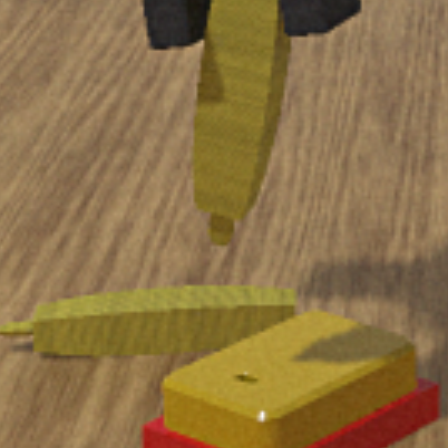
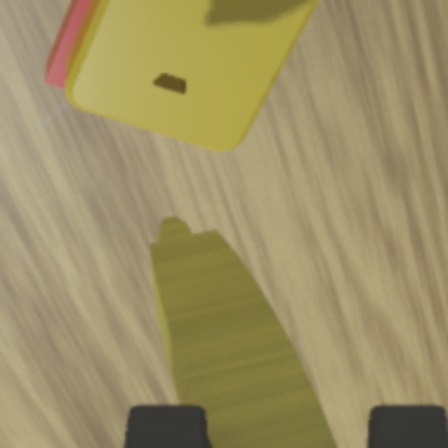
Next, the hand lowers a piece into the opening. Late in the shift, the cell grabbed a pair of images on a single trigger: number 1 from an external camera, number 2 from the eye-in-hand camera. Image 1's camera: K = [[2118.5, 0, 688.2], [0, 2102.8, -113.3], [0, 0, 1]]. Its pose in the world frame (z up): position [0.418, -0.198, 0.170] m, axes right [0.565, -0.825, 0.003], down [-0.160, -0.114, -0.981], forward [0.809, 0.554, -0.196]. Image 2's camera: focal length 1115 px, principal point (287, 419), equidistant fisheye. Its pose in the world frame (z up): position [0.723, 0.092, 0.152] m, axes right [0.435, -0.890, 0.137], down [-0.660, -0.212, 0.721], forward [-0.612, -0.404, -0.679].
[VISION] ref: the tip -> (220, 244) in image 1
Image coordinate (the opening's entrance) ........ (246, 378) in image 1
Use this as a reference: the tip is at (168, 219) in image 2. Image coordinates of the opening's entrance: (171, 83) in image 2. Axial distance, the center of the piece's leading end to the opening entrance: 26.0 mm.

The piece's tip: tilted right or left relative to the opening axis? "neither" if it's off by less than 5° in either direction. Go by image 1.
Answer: left
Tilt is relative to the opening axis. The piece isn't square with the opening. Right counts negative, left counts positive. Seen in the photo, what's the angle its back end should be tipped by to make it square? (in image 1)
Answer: 9.0°
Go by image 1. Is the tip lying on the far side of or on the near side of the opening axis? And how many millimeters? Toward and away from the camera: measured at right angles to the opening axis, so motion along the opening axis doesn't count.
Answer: 3.4 mm to the near side
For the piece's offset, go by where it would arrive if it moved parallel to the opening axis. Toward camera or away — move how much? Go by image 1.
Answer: 3.4 mm away from the camera.
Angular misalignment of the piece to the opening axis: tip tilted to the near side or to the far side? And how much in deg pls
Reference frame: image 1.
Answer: 8.2° to the far side
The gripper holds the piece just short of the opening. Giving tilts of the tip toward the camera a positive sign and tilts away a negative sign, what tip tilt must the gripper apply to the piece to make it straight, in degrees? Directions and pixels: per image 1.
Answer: +8.2°
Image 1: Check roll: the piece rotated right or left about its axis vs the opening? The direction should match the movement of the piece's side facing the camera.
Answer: right
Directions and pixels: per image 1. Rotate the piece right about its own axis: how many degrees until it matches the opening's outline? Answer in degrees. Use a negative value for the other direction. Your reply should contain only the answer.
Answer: -25.8
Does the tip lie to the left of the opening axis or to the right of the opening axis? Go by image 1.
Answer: left
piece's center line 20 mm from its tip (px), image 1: (234, 137)
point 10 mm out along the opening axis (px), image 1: (244, 324)
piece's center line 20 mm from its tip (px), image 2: (215, 332)
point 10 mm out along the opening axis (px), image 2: (175, 119)
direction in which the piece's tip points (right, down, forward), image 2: [-0.33, -0.74, 0.59]
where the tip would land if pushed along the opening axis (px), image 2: (158, 111)
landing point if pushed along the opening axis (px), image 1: (226, 388)
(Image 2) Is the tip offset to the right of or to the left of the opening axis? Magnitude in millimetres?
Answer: 2.1 mm left
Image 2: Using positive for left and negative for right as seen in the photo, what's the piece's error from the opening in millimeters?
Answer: +2.1 mm
